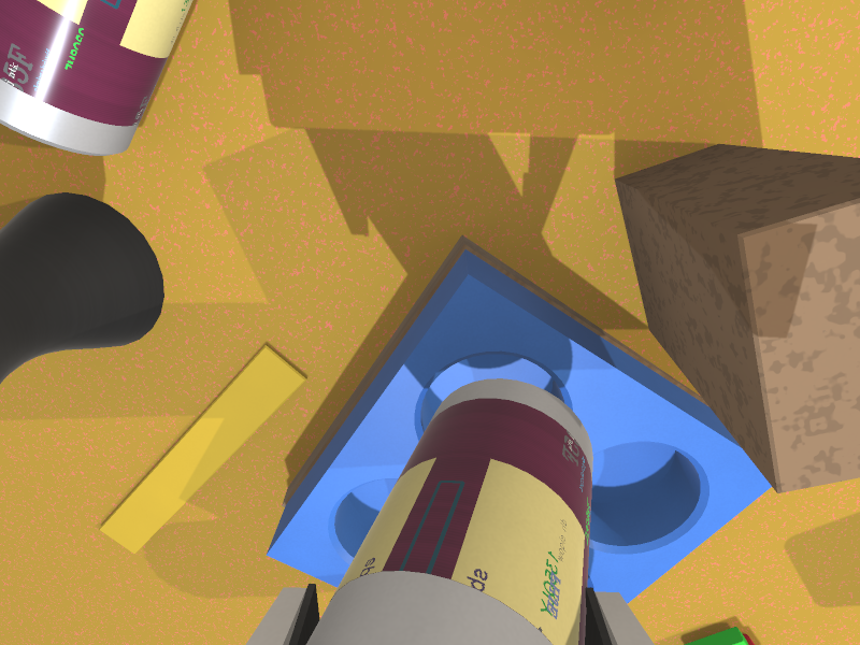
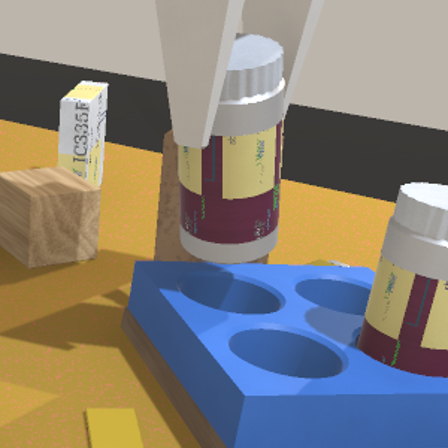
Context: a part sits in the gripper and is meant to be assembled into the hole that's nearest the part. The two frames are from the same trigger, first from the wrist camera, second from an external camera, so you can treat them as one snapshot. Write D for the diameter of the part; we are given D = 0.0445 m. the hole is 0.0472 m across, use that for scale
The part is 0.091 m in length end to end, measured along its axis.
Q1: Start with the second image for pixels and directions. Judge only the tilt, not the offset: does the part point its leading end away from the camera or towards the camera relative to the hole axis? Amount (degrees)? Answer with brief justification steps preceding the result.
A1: If it were straight, the part would be seen about 72° from end-on
It's seen about 59° from end-on
Its back end leans 72 - 59 = 13° towards the camera, so its leading end points away from the camera
Final answer: away, 13°
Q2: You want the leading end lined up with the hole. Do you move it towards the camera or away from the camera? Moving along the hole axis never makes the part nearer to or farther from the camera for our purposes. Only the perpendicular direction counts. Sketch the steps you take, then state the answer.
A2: The second image: leading end at (228, 240), hole at (230, 291)
The first image: leading end at (509, 445), hole at (493, 421)
Let g be the gap along the axis, d the offset away from the second image's camera, and s the offset to the right in the second image
s ≈ -5.4 mm
In the second image it looks 22.7 mm out along the axis: 0.94 g + 0.35 d = 22.7
In the first image it looks 3.4 mm across the axis (right is positive): 0.93 d + 0.36 s = 3.4
Solving: g = 22.0 mm, d = 5.7 mm
Final answer: towards
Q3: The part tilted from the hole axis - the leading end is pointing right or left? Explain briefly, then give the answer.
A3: Leading end at (228, 240)
50 mm back along its center line: (229, 142)
If it were straight, that would be at (249, 134)
The difference has a component of 17.2 px left
At about 2.3 px/mm, that's 17.2 / 2.3 = 7.5 mm
Its back end leans asin(7.5 / 50) = 9° that way, so its leading end points right
Final answer: right
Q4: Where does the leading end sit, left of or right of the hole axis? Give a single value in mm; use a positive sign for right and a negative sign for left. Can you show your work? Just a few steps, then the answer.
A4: Leading end at (228, 240), hole at (230, 291)
Gap along the axis ≈ 22.0 mm
Pushed straight in, it lands at (220, 285)
Its miss has a component of 11.7 px left
Scale that way ≈ 2.17 px/mm
Offset = 11.7 / 2.17 = 5.4 mm
Final answer: -5.4
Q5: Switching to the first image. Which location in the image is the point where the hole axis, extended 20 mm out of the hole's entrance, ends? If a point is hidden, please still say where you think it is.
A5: (498, 462)
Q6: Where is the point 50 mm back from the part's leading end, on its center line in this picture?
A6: (463, 602)
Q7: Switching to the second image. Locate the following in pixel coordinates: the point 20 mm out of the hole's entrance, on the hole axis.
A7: (238, 251)
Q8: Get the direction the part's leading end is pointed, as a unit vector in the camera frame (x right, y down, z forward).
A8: [0.06, 0.83, 0.55]
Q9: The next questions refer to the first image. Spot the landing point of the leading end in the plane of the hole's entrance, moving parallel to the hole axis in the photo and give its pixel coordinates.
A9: (501, 401)
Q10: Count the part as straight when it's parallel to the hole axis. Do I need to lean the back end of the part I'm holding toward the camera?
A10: No.
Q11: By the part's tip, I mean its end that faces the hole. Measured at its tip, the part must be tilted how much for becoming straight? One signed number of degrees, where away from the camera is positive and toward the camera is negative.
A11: -3°
